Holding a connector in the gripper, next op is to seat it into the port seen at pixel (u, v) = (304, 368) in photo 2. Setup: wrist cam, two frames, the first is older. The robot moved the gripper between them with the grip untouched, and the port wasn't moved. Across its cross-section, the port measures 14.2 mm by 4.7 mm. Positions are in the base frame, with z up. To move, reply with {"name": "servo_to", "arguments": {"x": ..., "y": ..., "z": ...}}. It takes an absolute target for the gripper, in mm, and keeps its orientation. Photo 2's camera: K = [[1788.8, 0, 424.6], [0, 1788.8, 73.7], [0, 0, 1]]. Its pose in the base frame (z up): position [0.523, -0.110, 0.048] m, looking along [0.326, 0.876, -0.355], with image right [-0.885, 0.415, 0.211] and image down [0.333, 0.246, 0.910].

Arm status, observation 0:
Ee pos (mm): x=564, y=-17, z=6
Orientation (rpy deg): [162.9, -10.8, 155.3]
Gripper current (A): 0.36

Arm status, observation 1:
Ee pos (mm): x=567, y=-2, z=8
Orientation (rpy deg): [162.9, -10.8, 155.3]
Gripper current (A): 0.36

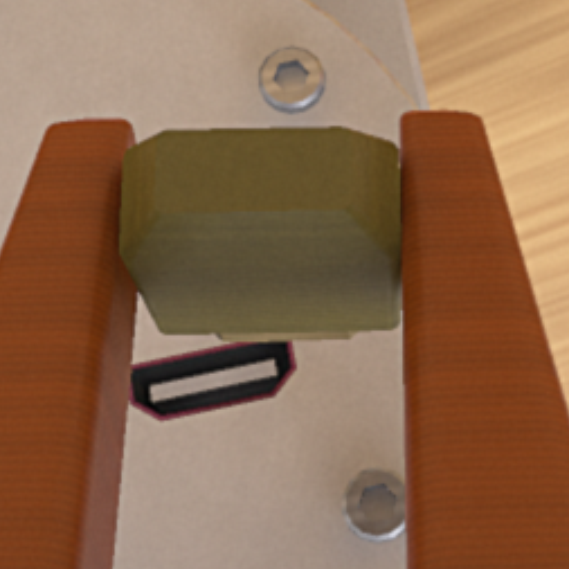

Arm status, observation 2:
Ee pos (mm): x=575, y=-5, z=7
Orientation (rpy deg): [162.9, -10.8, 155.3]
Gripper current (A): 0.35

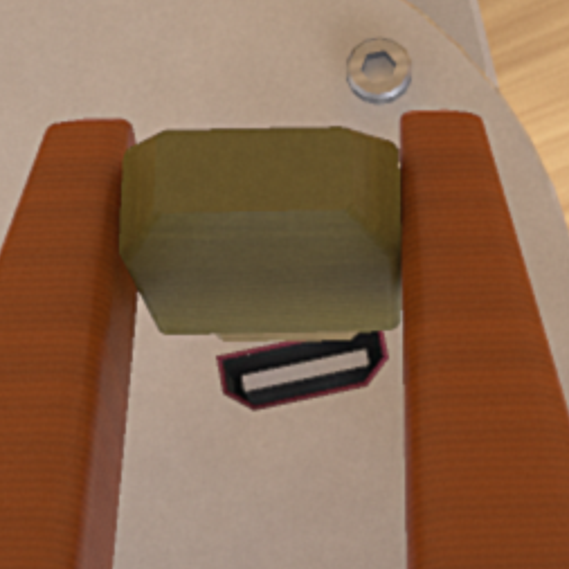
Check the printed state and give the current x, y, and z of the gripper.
x=575, y=-5, z=7

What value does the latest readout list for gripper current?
0.35 A

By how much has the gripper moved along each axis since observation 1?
x=8, y=-3, z=-1
